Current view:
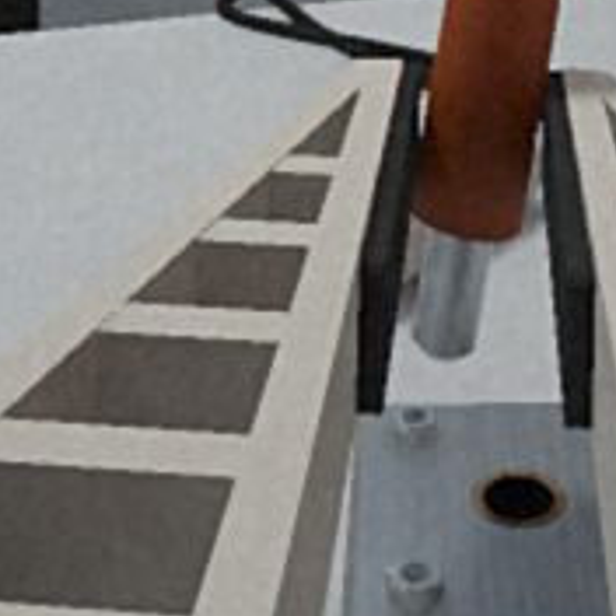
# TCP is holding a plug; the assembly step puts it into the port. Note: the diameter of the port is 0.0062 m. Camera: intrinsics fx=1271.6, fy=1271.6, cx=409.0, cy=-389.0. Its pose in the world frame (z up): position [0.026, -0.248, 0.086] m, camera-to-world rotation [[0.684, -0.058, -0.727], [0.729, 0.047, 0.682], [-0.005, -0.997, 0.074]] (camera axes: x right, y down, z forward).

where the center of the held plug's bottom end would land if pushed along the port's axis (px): (442, 507)
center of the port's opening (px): (518, 498)
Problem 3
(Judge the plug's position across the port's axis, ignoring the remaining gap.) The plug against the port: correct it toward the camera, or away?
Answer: away
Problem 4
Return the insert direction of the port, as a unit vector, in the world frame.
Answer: [0.00, 0.00, -1.00]
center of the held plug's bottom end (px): (441, 349)
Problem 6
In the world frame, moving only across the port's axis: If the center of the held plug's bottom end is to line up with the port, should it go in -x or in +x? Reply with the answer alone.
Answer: +x
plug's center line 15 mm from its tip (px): (473, 168)
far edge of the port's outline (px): (517, 475)
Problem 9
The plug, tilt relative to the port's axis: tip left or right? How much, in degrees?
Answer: 10.7° left
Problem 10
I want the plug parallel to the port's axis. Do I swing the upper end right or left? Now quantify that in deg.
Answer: 10.7° left
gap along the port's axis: 13 mm
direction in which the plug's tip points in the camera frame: [-0.18, 0.98, -0.07]
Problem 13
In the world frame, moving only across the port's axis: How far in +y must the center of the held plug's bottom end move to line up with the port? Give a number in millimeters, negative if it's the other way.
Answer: 5
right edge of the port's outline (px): (555, 498)
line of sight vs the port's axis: 59.4°
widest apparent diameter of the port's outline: 74 px
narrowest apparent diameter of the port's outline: 46 px
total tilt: 10.7°
